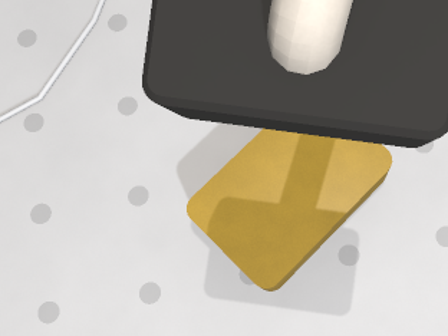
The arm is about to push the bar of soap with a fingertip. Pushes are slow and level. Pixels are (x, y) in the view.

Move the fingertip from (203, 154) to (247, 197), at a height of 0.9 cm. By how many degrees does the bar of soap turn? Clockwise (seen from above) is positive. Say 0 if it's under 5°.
-22
